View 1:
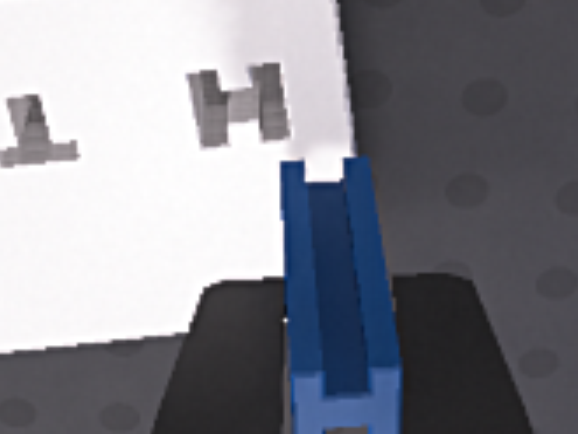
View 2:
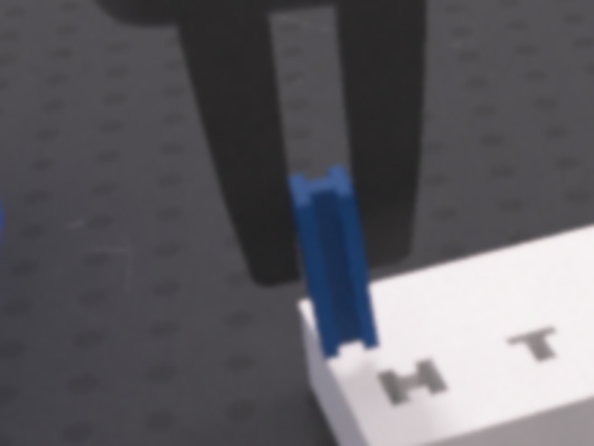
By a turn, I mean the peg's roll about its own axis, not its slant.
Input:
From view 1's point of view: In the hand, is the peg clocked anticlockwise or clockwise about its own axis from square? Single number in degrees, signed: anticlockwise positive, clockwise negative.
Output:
0
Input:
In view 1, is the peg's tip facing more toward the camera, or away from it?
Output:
away
